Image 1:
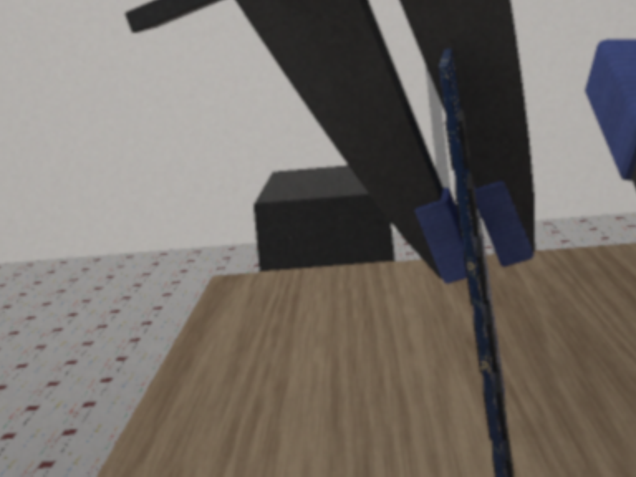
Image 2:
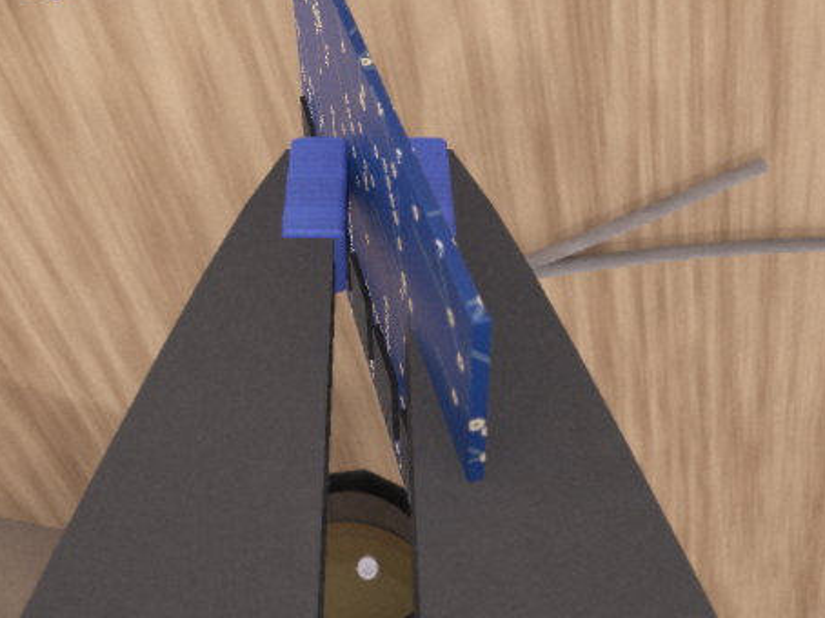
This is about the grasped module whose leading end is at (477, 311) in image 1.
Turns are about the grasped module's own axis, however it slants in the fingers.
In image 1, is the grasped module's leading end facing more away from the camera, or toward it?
Toward

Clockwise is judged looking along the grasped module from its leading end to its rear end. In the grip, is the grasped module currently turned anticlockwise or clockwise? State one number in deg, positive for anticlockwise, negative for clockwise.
-14

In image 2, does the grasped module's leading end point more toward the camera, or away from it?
Away

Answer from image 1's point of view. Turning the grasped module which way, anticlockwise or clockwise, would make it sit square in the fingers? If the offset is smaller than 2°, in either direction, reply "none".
Anticlockwise

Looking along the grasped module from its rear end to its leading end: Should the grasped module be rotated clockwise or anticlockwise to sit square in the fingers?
Clockwise
